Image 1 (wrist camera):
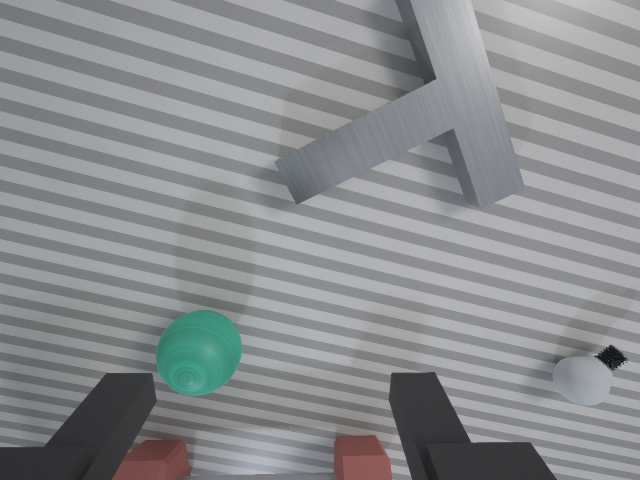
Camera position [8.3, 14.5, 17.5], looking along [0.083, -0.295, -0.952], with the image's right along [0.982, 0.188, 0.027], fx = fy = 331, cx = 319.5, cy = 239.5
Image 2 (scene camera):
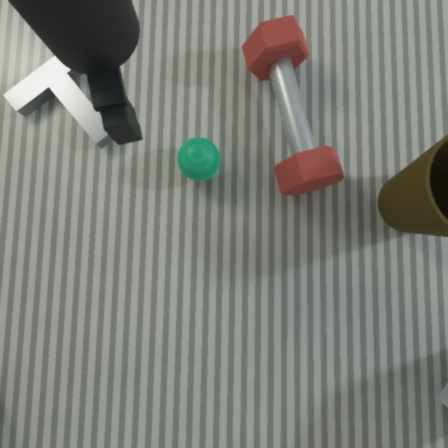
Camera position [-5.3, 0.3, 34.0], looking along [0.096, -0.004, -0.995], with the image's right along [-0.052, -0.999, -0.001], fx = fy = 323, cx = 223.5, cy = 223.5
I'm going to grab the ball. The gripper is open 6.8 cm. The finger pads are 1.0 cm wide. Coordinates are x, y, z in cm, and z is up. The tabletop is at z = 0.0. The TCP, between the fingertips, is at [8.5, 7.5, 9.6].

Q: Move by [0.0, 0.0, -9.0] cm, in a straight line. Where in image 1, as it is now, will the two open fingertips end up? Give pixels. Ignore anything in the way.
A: [228, 266] and [352, 267]

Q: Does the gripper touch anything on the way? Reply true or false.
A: false

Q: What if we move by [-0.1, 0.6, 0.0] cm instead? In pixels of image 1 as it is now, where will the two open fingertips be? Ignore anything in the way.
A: [151, 367] and [390, 367]

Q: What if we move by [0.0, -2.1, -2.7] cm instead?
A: [184, 379] and [360, 379]
